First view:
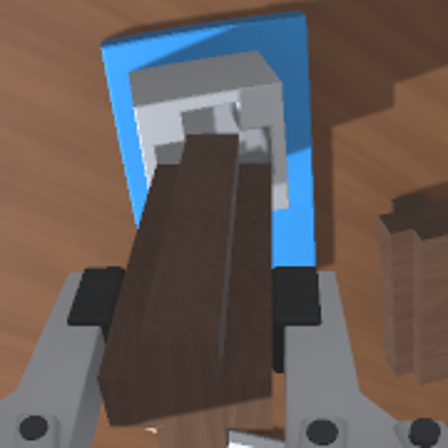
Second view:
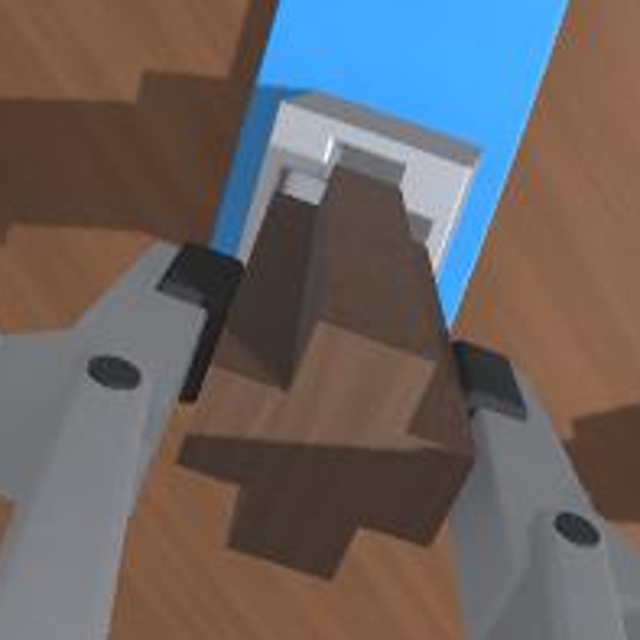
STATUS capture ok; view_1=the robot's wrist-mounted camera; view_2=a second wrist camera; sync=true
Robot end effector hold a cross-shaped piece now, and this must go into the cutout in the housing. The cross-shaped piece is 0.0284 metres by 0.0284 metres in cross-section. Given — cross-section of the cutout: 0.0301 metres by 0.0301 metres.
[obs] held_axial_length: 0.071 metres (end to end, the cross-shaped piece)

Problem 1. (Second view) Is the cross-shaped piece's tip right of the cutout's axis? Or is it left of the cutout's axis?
right
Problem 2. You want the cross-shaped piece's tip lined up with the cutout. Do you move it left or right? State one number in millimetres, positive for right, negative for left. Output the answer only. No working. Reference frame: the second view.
-2.4
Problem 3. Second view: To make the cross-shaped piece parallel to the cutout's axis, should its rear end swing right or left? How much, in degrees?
left, 13°
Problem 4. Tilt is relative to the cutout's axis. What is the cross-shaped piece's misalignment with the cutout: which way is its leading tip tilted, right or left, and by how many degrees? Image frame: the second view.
Left, 13 degrees
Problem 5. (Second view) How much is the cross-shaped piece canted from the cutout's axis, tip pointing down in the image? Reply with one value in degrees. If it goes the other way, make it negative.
-3
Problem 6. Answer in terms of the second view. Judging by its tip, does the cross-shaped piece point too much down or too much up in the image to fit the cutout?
up
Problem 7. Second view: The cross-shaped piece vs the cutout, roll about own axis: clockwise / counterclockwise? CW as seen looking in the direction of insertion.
clockwise
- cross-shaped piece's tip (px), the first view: (215, 185)
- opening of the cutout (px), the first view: (216, 160)
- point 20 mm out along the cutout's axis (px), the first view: (230, 196)
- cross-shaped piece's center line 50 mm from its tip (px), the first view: (197, 319)
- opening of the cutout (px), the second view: (343, 227)
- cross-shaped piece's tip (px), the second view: (338, 248)
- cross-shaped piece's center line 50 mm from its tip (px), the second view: (331, 371)
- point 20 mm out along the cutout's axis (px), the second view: (315, 252)
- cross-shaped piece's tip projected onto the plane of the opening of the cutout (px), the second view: (356, 232)
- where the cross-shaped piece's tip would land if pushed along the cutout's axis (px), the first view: (207, 161)
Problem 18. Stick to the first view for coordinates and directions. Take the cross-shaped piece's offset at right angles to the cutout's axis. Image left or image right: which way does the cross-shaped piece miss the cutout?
Image left
